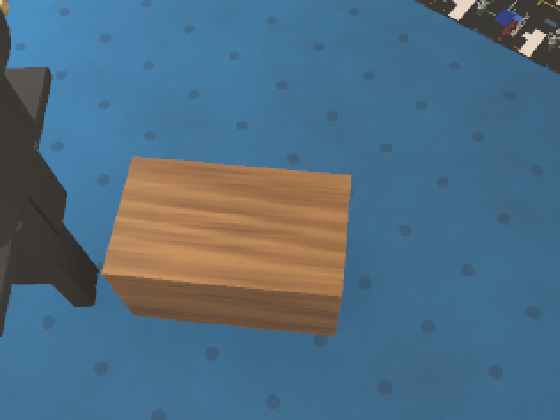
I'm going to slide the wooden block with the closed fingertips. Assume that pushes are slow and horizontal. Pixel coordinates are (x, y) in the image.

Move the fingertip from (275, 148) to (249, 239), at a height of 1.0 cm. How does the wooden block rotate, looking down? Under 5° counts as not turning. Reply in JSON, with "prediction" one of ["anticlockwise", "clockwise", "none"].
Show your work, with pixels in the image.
In the image, it goes mostly down.
The center of mass is at (237, 249). Projected to the push's height, it's at (240, 264).
The push's line passes through the center of mass.
Pushing down, through the center of mass, slides it with almost no turn.
Answer: {"prediction": "none"}
